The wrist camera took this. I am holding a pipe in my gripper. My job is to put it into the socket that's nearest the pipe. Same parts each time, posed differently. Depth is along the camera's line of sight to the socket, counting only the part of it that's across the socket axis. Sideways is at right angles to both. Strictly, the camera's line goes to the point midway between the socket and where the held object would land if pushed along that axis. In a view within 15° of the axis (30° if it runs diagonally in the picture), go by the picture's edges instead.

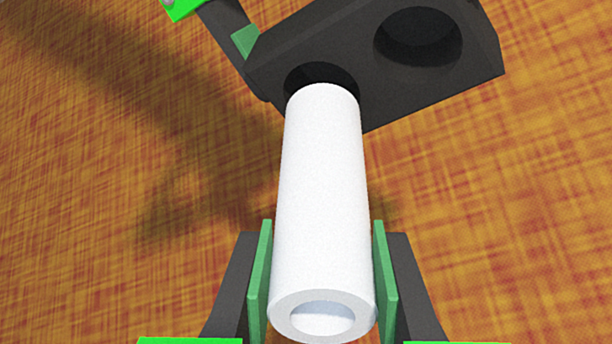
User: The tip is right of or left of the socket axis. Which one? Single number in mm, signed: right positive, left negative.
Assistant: 2.3

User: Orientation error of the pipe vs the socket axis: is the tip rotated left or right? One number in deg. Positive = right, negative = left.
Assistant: -9

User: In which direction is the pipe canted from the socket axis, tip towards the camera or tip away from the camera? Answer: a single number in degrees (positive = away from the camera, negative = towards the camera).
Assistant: 3
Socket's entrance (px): (321, 95)

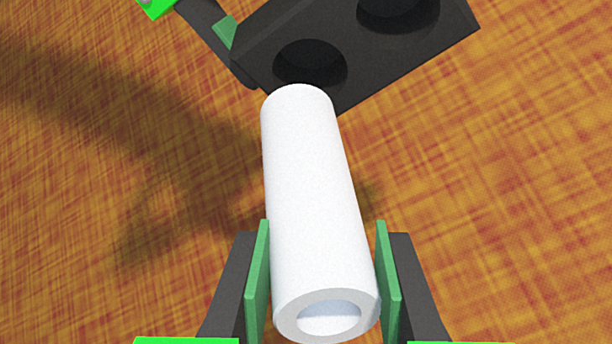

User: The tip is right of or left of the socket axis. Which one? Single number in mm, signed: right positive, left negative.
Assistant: -3.7

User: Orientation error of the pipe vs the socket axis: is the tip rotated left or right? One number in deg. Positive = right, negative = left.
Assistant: -8

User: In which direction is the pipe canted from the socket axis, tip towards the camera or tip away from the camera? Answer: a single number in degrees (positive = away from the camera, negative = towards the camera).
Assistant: 0
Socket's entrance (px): (309, 72)

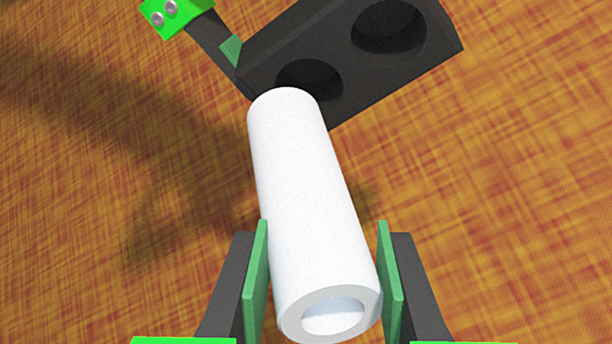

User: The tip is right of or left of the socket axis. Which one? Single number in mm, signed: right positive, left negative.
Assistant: -8.5

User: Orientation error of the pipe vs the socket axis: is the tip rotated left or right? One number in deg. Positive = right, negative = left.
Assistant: -12

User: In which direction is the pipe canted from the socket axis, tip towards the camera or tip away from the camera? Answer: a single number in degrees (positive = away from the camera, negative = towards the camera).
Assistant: 2
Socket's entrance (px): (308, 88)

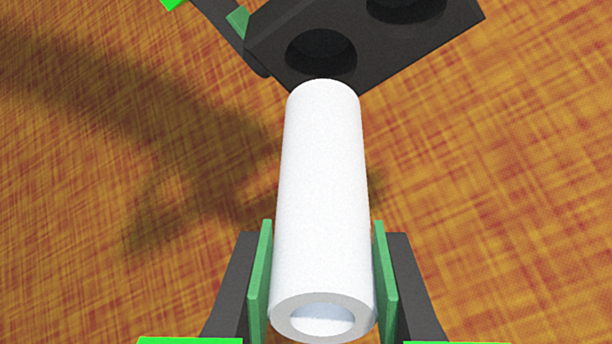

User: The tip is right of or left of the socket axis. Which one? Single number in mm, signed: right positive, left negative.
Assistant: 0.8

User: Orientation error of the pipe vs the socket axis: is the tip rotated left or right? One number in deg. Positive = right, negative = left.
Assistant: 0

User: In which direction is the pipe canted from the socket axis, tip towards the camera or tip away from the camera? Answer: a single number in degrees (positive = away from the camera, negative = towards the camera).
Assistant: -1
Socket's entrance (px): (320, 61)

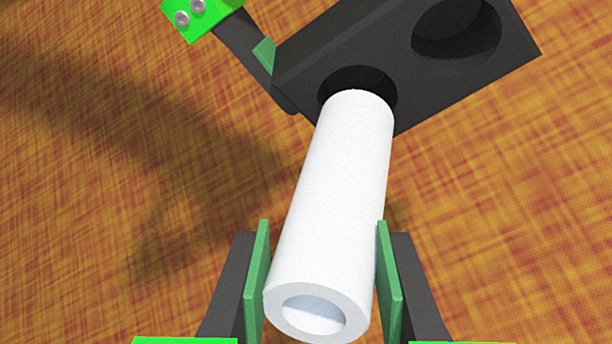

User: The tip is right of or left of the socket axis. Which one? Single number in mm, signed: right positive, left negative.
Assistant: -0.8

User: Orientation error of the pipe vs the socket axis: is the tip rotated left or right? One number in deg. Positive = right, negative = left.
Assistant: 10

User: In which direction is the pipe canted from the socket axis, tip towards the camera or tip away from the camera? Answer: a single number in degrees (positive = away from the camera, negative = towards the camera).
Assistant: 3
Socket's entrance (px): (356, 99)

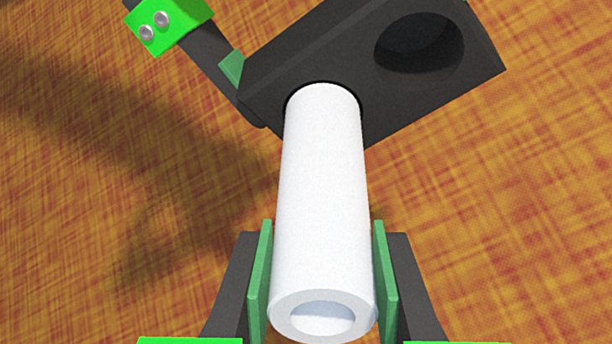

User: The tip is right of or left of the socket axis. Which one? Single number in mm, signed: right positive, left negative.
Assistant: 0.0

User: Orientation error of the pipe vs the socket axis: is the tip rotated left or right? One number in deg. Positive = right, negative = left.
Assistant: 0

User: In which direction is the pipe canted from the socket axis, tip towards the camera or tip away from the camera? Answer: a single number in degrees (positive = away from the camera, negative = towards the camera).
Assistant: 0
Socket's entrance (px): (322, 114)

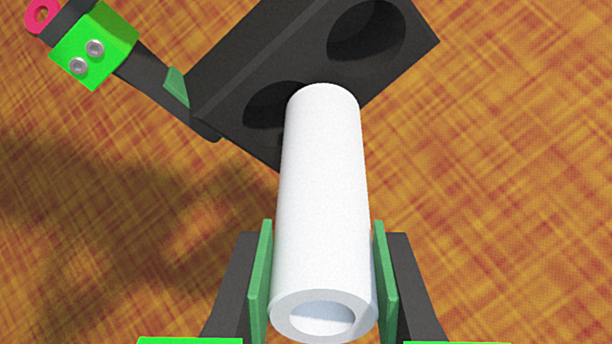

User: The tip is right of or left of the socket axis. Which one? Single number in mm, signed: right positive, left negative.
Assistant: 12.4

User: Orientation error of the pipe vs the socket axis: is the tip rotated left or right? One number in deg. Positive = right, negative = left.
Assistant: 18

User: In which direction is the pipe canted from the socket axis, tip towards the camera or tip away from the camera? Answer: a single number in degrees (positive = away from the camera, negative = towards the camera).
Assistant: 8
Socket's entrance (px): (282, 115)

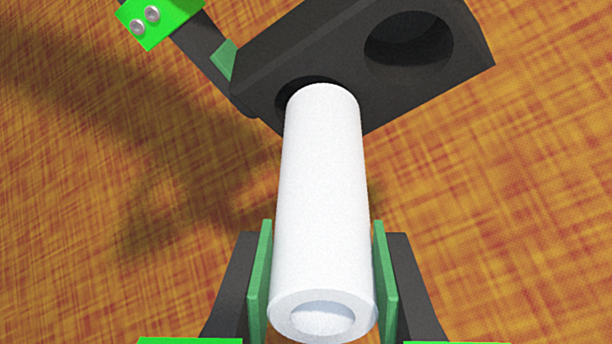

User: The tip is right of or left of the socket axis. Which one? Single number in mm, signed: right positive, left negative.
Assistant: 3.0

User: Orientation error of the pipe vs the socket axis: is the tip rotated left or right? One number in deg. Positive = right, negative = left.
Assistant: 0

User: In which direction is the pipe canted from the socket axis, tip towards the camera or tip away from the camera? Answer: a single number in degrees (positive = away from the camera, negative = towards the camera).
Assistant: 5
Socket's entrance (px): (314, 107)
